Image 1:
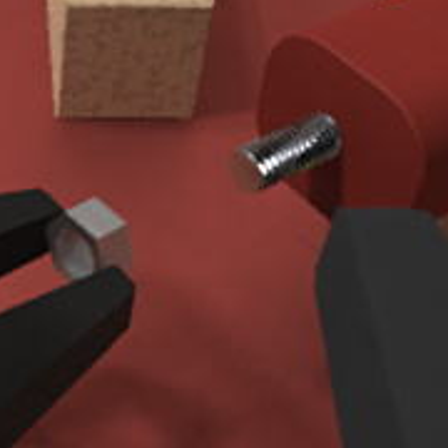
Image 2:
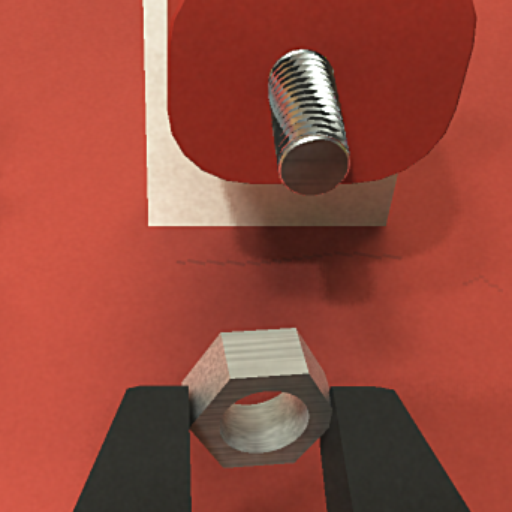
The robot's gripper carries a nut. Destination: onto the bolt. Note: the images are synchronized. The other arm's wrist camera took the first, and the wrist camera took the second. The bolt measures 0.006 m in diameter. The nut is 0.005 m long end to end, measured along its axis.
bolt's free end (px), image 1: (244, 172)
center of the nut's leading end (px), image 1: (106, 238)
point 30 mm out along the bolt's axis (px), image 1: (35, 269)
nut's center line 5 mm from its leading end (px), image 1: (75, 254)
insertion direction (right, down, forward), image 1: [0.84, -0.39, 0.37]
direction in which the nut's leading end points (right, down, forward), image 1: [0.78, -0.39, 0.49]
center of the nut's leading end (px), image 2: (253, 374)
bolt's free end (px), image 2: (314, 168)
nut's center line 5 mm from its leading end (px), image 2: (263, 422)
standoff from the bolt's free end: 15.6 mm
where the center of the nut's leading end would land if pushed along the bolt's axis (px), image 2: (242, 240)
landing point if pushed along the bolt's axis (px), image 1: (206, 191)

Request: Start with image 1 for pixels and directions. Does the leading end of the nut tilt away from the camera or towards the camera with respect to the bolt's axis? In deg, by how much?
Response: away, 7°

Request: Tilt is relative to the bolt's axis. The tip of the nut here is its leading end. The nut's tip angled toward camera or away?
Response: away

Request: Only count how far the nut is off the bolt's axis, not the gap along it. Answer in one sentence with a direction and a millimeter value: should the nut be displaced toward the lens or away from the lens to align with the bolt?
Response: It should be displaced 9.2 mm toward the lens.

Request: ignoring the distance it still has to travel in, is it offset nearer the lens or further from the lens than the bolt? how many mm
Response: further from the lens, 9.2 mm
